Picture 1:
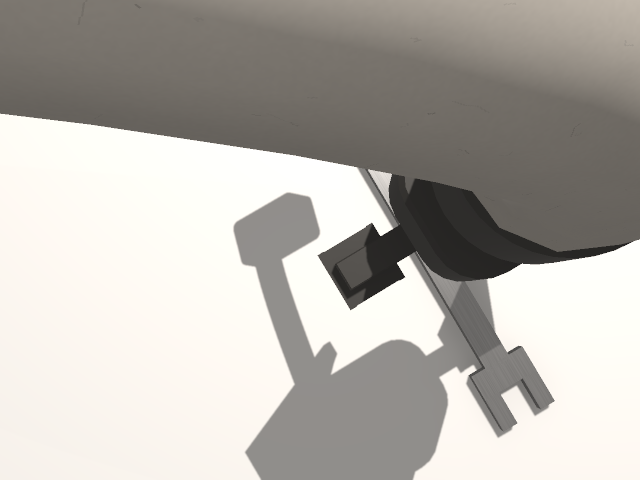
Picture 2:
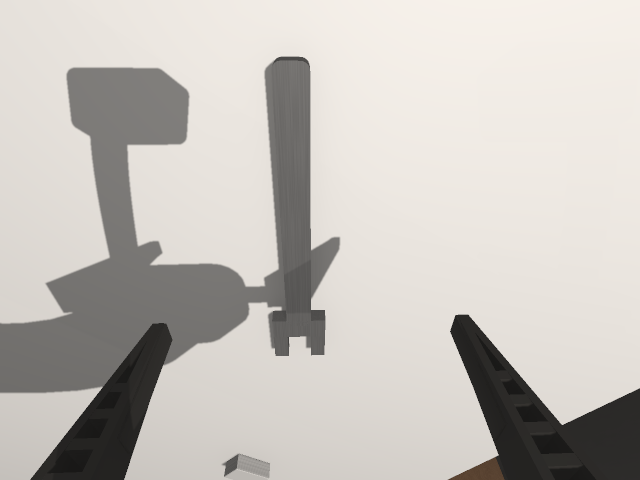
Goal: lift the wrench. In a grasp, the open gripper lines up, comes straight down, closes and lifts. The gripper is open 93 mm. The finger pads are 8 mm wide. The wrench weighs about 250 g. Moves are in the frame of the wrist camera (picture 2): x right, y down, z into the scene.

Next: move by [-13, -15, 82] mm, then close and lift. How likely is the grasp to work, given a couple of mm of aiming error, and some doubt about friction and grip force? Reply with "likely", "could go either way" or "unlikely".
unlikely

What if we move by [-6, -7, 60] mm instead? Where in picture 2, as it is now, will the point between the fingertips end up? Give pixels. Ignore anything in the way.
[302, 283]

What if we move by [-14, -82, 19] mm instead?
[276, 100]

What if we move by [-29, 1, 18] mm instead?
[237, 317]

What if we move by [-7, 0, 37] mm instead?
[299, 306]

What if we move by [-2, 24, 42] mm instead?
[311, 358]

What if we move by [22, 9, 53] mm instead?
[360, 319]

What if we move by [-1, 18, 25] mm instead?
[311, 356]
